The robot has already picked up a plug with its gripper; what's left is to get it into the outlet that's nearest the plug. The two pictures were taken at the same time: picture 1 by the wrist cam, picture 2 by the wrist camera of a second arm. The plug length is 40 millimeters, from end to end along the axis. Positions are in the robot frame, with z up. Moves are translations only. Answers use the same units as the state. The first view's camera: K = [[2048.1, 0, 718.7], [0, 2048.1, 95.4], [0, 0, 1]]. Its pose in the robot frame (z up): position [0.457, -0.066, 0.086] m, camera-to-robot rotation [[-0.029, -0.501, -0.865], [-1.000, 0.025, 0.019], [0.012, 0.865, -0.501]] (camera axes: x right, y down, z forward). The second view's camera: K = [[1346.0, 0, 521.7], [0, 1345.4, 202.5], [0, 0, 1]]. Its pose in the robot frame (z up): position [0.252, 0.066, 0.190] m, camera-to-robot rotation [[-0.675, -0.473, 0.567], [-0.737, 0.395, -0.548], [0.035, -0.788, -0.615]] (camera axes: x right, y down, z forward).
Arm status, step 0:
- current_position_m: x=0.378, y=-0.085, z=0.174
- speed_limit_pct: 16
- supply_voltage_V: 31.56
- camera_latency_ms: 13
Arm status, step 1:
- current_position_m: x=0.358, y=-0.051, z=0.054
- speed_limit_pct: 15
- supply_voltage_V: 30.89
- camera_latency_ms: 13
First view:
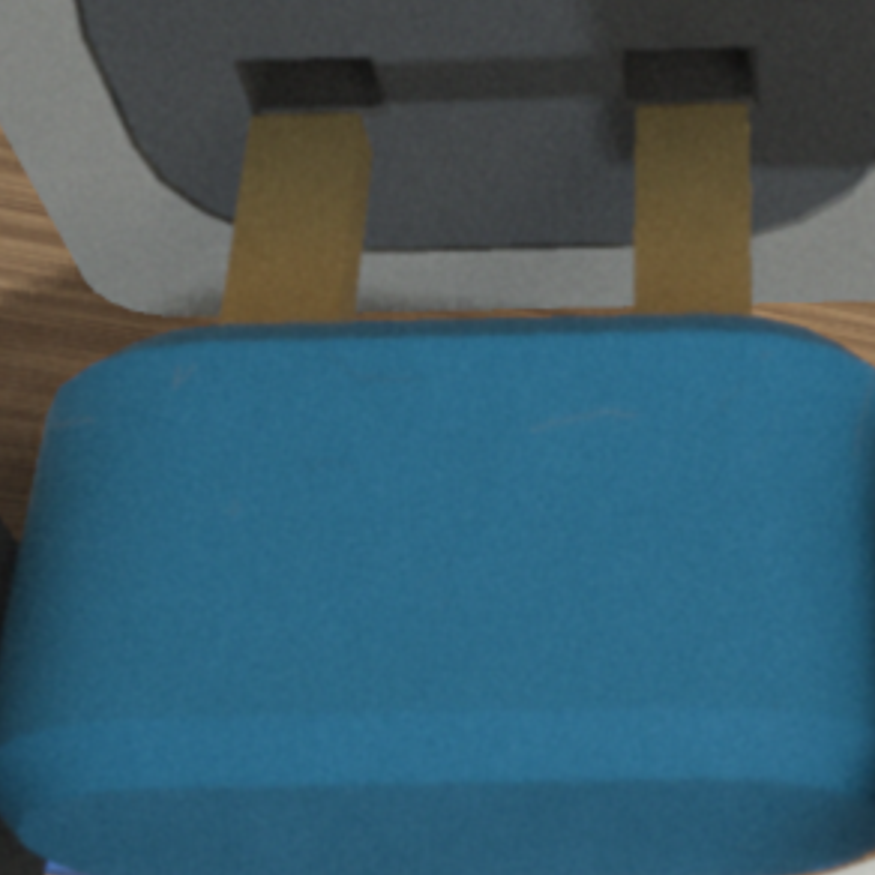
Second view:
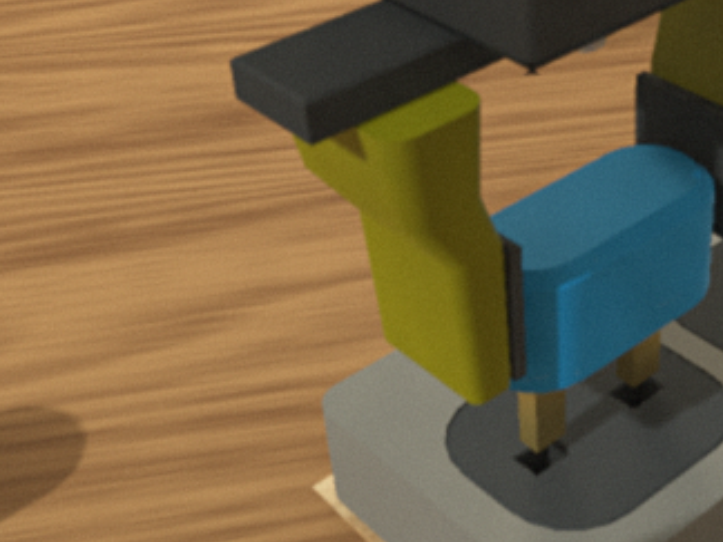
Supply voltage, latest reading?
30.89 V

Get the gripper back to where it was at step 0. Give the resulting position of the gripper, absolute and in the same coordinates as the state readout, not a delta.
x=0.378, y=-0.085, z=0.174

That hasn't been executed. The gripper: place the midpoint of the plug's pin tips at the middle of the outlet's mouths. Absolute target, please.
x=0.357, y=-0.051, z=0.051
